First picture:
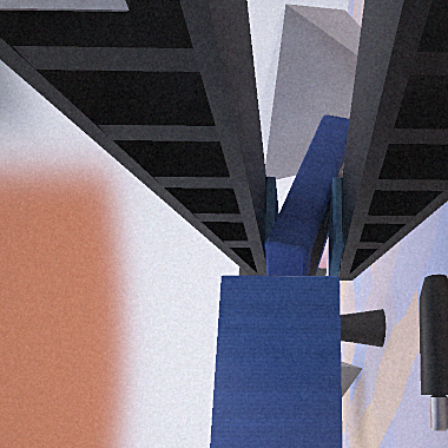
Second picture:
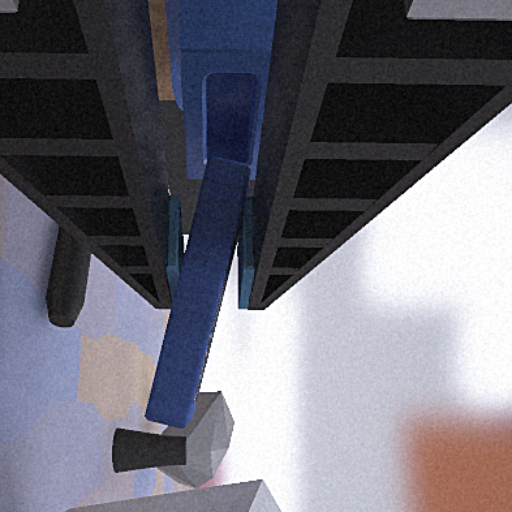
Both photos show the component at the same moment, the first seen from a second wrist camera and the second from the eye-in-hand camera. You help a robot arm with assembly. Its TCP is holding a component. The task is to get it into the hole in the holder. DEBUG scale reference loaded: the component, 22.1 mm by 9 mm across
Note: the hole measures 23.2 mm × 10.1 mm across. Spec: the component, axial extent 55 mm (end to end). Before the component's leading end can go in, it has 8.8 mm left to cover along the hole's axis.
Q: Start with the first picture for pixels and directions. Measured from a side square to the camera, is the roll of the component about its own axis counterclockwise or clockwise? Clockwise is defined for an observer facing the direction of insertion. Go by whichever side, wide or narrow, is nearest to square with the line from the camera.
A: clockwise

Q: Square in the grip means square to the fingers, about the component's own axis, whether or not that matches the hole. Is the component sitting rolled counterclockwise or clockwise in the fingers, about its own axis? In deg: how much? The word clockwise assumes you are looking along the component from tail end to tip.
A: counterclockwise, 2°

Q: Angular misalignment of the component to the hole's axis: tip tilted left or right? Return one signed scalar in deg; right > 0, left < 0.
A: -15

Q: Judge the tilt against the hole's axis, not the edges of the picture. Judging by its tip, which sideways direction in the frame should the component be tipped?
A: Right

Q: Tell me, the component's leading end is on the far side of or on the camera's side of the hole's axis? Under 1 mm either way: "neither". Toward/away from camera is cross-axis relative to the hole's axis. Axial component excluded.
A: far side

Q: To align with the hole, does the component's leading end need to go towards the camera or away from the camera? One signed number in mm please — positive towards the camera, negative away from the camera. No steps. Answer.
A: 6

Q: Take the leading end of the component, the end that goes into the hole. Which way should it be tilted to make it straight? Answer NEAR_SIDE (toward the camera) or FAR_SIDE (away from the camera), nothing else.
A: FAR_SIDE

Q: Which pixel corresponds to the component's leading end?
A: (285, 283)

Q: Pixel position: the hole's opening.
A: (284, 310)

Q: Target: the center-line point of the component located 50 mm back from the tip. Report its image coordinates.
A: (330, 162)

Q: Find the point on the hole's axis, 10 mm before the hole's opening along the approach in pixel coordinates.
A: (285, 266)

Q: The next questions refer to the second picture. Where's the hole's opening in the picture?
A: (229, 126)

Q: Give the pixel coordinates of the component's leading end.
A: (229, 181)

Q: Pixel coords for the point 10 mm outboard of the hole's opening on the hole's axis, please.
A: (229, 165)

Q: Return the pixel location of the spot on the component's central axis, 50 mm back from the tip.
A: (175, 397)

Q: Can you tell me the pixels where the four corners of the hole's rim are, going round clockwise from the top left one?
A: (205, 75), (259, 76), (248, 166), (206, 166)

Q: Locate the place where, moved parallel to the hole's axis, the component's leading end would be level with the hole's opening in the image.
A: (229, 148)

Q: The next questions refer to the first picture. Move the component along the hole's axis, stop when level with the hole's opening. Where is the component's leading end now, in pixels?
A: (284, 320)

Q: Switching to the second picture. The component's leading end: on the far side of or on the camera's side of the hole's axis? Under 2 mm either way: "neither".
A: far side

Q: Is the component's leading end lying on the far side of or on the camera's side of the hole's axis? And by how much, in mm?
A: far side, 6 mm
